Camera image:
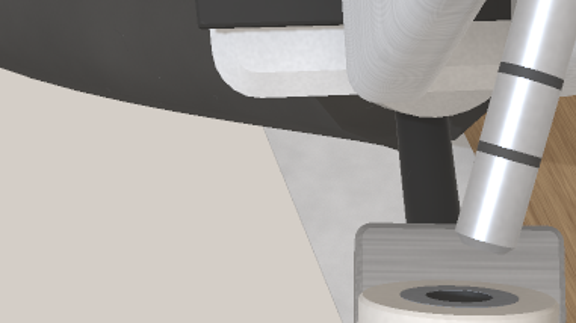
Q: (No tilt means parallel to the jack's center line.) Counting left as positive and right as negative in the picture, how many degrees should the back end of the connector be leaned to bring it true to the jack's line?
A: 13°
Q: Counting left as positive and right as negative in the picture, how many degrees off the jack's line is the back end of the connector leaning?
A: -13°
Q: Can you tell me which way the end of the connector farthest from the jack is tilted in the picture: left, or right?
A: Right
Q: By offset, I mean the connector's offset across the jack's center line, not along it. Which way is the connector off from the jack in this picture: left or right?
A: right
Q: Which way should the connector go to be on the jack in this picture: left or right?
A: left
